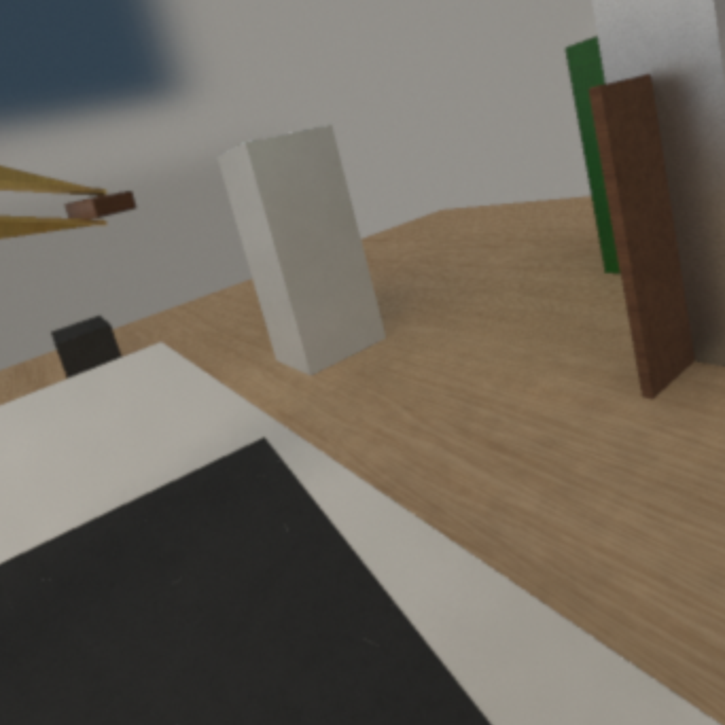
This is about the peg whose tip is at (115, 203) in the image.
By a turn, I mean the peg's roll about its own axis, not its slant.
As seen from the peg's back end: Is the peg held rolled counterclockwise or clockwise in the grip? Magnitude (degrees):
Clockwise, 19 deg
